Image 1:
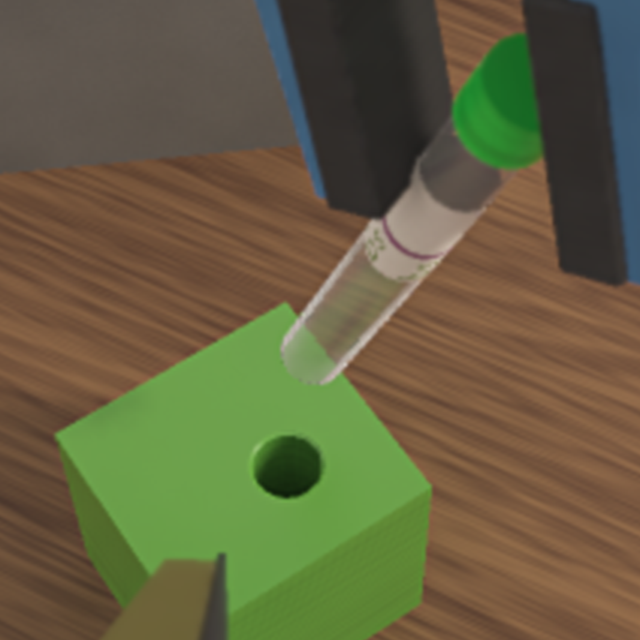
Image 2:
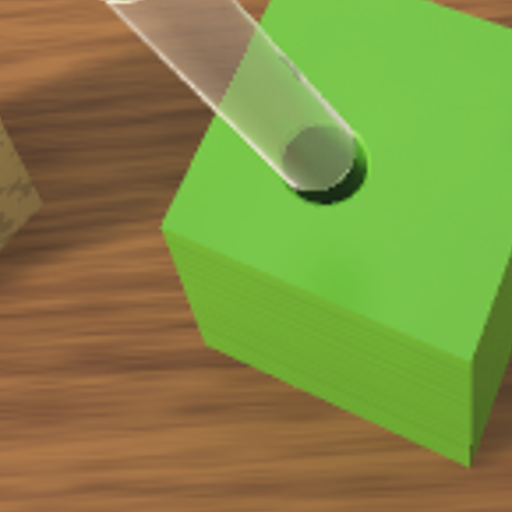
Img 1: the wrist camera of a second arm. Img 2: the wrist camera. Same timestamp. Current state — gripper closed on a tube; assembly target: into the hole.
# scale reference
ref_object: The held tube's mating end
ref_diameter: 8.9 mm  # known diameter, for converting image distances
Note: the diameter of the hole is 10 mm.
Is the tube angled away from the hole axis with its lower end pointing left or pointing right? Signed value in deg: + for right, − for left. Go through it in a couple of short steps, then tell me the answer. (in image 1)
Lower end at (311,355)
50 mm back along its center line: (422,219)
If it were straight, that would be at (305,135)
The difference has a component of 112.6 px right
At about 8.87 px/mm, that's 112.6 / 8.87 = 12.7 mm
Its tail end leans asin(12.7 / 50) = 15° that way, so its lower end points left
Final answer: -15
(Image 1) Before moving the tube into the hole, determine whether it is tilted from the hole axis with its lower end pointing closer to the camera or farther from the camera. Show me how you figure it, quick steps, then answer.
Lower end at (311,355)
50 mm back along its center line: (422,219)
If it were straight, that would be at (305,135)
The difference has a component of 74.6 px closer to the camera
At about 7.18 px/mm, that's 74.6 / 7.18 = 10.4 mm
Its tail end leans asin(10.4 / 50) = 12° that way, so its lower end points farther from the camera
Final answer: farther
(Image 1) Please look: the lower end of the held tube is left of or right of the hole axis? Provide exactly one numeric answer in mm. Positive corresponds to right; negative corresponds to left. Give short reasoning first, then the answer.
Lower end at (311,355), hole at (287,465)
Gap along the axis ≈ 19.4 mm
Pushed straight in, it lands at (312,422)
Its miss has a component of 27.3 px right
Scale that way ≈ 6.98 px/mm
Offset = 27.3 / 6.98 = 3.9 mm
Final answer: +3.9
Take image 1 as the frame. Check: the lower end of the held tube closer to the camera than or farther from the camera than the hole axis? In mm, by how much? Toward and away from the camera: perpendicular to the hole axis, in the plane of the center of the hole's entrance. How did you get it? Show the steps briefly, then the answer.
Image 1: lower end at (311,355), hole at (287,465)
Image 2: lower end at (318,155), hole at (324,162)
Let g be the gap along the axis, d the offset away from image 1's camera, and s the offset to the right in image 1
s ≈ 3.9 mm
In image 1 it looks 14.6 mm out along the axis: 0.45 g + 0.89 d - 0.01 s = 14.6
In image 2 it looks 0.8 mm out along the axis: 0.4 g - 0.81 d - 0.42 s = 0.8
Solving: g = 19.5 mm, d = 6.6 mm
Final answer: farther, 6.6 mm
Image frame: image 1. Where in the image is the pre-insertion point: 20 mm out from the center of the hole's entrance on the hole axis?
(283,397)
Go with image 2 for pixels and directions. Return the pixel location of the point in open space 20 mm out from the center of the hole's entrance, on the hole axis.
(311,86)
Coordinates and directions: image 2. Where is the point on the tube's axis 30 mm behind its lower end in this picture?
(192,22)
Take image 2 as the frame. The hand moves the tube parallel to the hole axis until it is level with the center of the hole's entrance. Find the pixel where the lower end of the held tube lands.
(330,224)
